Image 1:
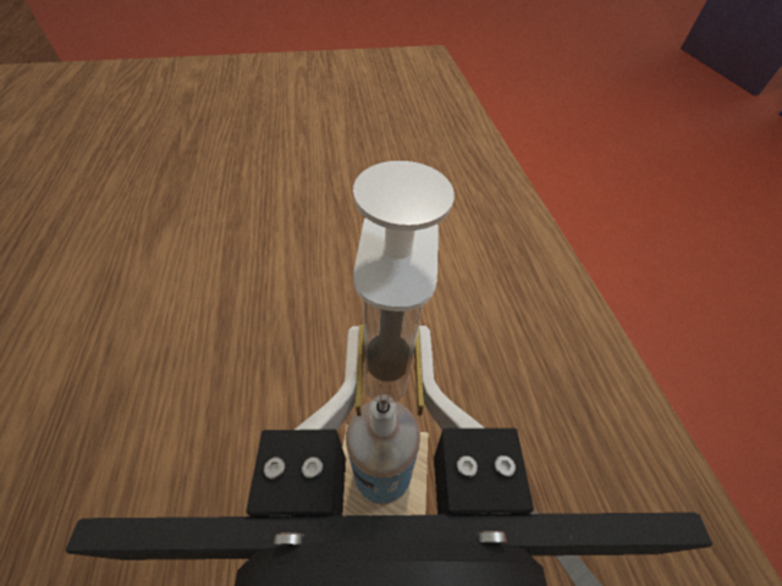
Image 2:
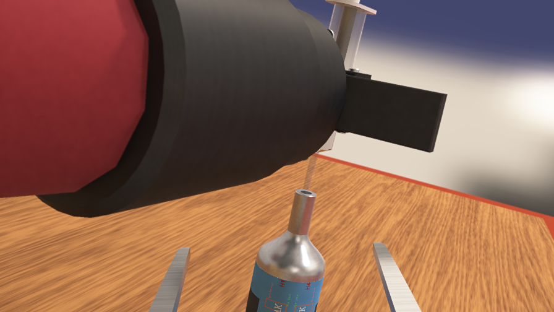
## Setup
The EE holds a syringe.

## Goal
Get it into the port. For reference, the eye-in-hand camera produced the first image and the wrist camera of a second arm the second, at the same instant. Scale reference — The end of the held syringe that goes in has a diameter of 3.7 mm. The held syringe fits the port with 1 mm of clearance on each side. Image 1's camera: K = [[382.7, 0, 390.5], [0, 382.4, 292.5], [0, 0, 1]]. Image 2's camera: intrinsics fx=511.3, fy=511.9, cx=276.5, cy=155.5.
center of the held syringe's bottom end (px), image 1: (383, 407)
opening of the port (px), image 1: (383, 406)
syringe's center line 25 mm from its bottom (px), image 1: (385, 380)
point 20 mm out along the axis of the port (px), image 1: (383, 385)
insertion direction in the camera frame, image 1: [-0.02, 0.61, 0.79]
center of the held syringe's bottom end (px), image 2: (305, 189)
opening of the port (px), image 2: (306, 192)
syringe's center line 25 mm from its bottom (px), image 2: (317, 140)
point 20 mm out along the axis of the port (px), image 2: (314, 153)
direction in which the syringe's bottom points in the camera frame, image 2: [-0.22, 0.95, 0.22]
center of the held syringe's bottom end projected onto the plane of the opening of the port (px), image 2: (305, 192)
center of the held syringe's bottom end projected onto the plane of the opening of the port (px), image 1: (383, 409)
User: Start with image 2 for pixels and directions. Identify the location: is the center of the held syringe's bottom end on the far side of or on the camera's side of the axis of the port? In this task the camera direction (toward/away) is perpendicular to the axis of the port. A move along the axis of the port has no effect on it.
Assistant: camera's side
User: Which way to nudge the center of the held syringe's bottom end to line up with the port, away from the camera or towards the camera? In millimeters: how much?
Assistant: 1.0 mm away
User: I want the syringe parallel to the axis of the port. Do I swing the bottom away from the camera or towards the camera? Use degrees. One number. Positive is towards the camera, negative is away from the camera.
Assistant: 1
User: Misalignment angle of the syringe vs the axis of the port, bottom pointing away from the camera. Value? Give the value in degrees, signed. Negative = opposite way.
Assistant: 1
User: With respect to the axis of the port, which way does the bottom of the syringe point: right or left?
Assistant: left
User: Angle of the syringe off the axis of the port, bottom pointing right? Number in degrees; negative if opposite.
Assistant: -2
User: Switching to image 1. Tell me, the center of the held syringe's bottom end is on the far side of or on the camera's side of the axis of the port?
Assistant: camera's side
